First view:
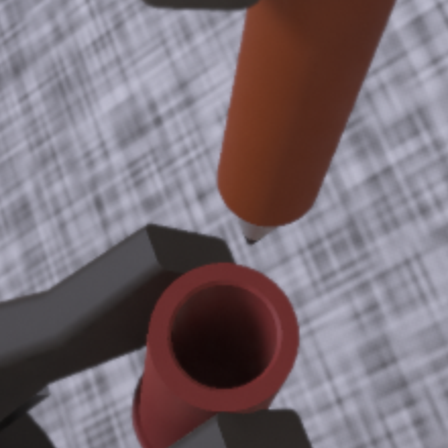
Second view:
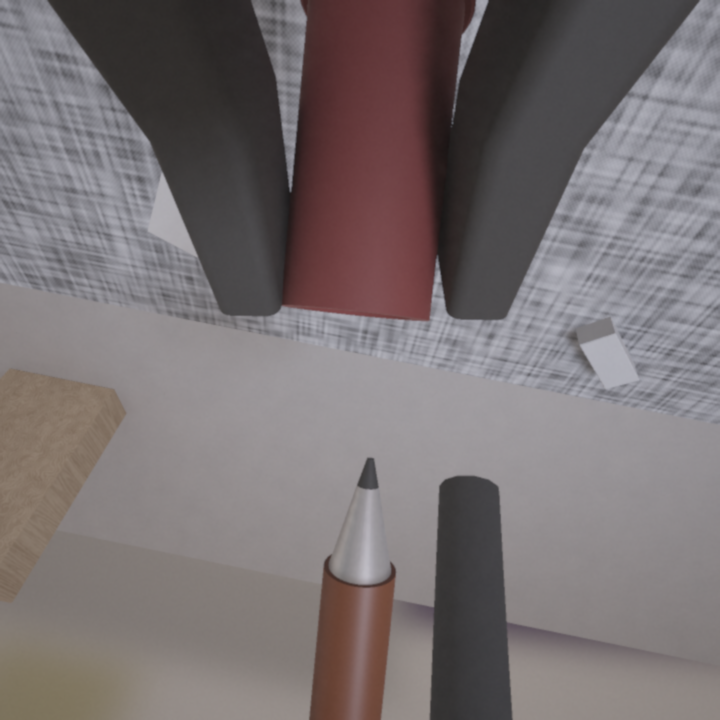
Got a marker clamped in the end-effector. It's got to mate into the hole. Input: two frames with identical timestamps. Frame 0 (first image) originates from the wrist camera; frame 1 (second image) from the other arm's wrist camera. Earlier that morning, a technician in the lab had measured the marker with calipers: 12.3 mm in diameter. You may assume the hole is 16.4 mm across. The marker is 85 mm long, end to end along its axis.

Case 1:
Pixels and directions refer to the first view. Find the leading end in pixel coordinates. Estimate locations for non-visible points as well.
(250, 240)

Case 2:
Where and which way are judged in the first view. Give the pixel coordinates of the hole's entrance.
(225, 334)

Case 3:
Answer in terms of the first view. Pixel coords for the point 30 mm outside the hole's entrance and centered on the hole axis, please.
(250, 262)

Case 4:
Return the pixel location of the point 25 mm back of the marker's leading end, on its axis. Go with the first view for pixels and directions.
(275, 154)

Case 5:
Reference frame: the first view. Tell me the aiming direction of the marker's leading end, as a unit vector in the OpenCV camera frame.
[-0.20, 0.52, 0.83]

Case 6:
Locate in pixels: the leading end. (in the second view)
(370, 458)

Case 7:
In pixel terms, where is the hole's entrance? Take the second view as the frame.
(355, 313)

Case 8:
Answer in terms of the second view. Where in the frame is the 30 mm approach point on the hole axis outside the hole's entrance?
(336, 499)

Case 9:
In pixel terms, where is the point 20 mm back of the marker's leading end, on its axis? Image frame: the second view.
(359, 574)

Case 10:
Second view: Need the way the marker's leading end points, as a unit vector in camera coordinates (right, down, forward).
[0.10, -0.99, -0.05]

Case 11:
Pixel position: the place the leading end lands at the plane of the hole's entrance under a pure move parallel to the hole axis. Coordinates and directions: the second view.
(385, 317)

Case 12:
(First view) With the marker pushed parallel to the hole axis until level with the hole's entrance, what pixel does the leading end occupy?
(231, 299)

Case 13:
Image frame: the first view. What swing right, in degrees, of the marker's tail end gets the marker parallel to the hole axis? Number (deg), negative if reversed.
0.9

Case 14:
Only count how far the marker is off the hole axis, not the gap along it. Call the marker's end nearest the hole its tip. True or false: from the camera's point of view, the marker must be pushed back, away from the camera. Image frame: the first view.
False

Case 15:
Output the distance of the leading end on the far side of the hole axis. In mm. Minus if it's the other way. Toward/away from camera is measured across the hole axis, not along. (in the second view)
2.9

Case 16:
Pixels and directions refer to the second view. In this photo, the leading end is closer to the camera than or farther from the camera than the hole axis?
Farther
